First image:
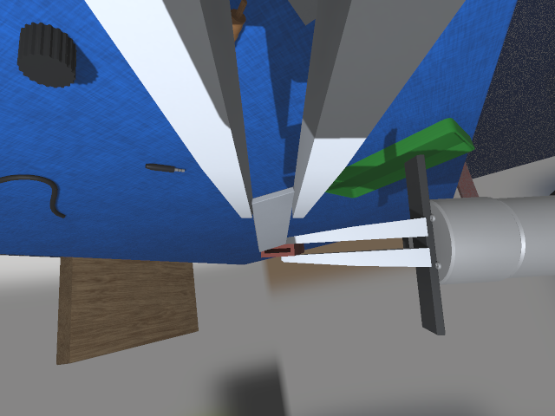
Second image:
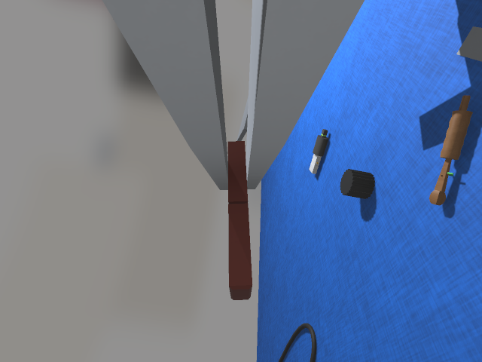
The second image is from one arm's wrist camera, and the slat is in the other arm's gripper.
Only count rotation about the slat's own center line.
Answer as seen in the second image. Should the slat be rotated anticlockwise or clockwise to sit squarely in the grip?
anticlockwise
